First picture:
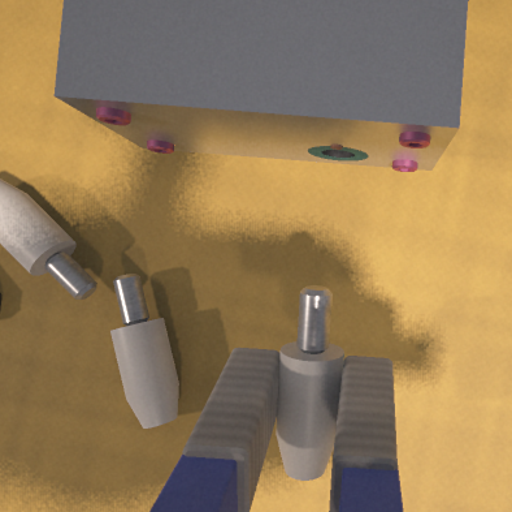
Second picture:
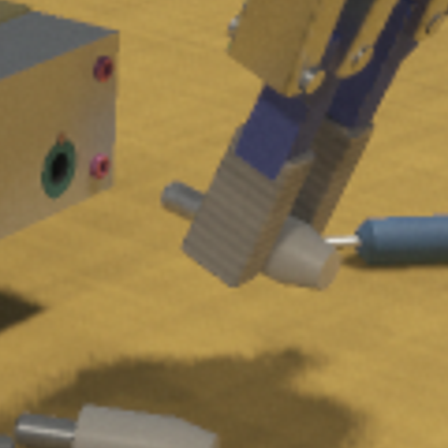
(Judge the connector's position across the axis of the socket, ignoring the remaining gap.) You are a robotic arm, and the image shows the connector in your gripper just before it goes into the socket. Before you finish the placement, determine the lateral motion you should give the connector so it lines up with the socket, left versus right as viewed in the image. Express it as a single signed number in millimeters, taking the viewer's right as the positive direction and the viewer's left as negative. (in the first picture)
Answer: +1.9 mm
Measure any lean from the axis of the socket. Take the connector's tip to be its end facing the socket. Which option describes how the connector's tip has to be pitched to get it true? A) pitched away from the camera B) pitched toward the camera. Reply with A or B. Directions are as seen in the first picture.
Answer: A
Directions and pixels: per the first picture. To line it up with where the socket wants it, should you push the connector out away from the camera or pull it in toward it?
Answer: Push out
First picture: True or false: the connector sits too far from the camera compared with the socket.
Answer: False
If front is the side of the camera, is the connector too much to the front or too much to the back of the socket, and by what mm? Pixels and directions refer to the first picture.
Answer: Too much to the front, 1.4 mm.
